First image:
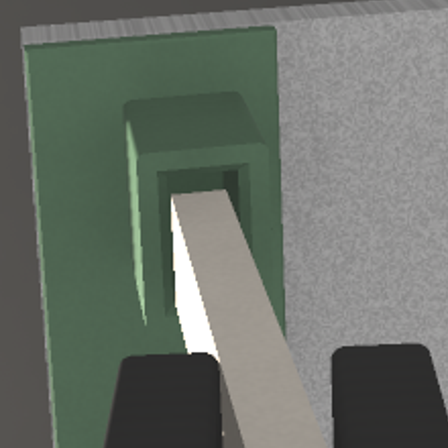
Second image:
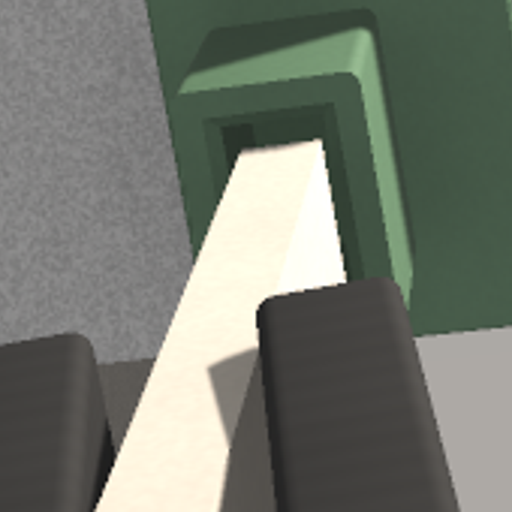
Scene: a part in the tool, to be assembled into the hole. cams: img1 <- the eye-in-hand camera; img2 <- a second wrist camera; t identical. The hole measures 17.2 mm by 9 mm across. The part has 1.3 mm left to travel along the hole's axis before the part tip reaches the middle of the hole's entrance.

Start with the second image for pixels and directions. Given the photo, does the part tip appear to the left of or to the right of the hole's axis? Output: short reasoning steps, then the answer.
Leading end at (297, 225), hole at (287, 220)
Gap along the axis ≈ 1.3 mm
Pushed straight in, it lands at (299, 220)
Its miss has a component of 11.3 px to the right
Scale that way ≈ 11.78 px/mm
Offset = 11.3 / 11.78 = 1.0 mm
Answer: right
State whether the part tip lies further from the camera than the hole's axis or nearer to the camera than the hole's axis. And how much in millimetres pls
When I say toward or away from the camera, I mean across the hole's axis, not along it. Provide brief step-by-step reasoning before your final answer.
The second image: leading end at (297, 225), hole at (287, 220)
The first image: leading end at (199, 245), hole at (206, 240)
Let g be the gap along the axis, d the offset away from the second image's camera, and s the offset to the right in the second image
s ≈ 1.0 mm
In the second image it looks 0.1 mm out along the axis: 0.36 g + 0.93 d - 0.01 s = 0.1
In the first image it looks 0.3 mm out along the axis: 0.42 g - 0.7 d - 0.58 s = 0.3
Solving: g = 1.4 mm, d = -0.4 mm
Answer: 0.4 mm nearer
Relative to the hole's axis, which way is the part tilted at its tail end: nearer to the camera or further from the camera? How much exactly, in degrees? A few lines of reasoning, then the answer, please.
If it were straight, the part would be seen about 21° from end-on
It's seen about 21° from end-on
Its tail end leans 21 - 21 = 0°
Answer: 0 deg
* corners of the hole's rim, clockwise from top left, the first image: (167, 180), (239, 173), (244, 299), (174, 307)
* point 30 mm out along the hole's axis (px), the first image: (244, 356)
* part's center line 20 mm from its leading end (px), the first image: (223, 319)
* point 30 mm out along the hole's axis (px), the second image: (242, 368)
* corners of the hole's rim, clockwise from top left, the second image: (218, 131), (321, 118), (355, 309), (253, 321)
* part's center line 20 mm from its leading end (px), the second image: (270, 319)
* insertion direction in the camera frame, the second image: [0.14, -0.16, 0.98]
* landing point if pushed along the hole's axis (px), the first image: (198, 241)
